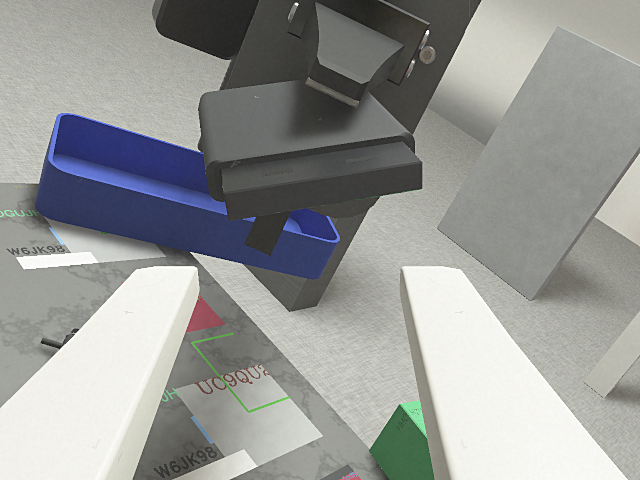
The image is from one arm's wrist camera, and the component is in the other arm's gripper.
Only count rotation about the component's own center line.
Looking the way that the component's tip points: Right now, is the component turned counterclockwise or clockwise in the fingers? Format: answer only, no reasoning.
clockwise

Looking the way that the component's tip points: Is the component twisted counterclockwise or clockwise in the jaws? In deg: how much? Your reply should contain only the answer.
clockwise, 29 degrees
